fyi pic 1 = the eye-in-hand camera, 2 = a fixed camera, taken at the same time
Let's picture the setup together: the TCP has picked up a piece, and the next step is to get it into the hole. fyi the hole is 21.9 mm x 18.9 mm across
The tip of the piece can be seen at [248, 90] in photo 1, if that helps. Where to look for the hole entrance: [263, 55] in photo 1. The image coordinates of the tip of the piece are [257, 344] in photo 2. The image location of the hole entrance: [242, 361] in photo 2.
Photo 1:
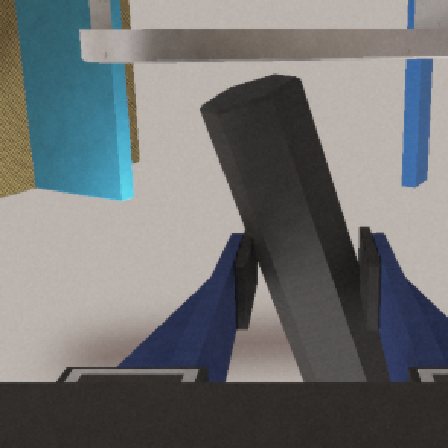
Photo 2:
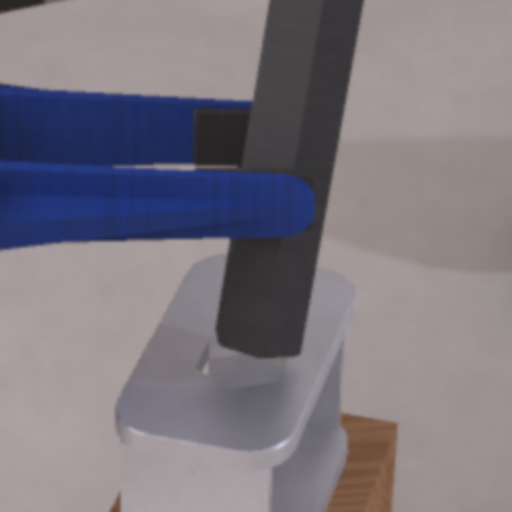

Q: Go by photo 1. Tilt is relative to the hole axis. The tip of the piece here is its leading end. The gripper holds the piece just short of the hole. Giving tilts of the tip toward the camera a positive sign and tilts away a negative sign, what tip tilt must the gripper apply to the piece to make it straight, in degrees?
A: -7°

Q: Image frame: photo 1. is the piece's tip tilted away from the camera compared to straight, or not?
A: no

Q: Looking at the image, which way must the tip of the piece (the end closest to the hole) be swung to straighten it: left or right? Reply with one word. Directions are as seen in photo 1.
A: right

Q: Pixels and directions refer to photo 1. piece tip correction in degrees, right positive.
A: 18

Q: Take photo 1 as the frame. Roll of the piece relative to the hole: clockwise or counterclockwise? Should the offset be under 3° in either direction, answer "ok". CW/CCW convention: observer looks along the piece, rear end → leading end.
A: counterclockwise

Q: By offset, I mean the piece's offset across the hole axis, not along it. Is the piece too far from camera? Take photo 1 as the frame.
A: Yes

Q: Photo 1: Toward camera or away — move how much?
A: 3.3 mm toward the camera.
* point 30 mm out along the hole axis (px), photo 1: [265, 207]
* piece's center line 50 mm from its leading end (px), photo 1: [320, 298]
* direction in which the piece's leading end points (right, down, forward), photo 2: [-0.17, 0.93, 0.33]
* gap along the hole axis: 6.8 mm
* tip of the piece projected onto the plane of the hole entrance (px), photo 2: [256, 369]
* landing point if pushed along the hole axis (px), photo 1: [247, 55]

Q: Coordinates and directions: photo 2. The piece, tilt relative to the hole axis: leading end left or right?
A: left

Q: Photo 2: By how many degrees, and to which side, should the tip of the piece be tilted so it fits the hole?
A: 8° to the right
